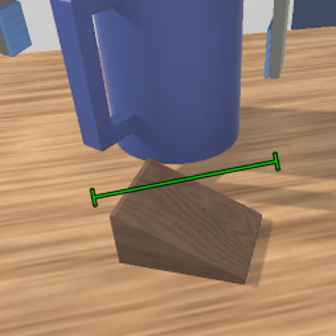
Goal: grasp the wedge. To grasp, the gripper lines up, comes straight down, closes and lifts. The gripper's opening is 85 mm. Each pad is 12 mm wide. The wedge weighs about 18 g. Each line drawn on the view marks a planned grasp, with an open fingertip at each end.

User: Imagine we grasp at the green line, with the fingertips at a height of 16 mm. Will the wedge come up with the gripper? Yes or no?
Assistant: No
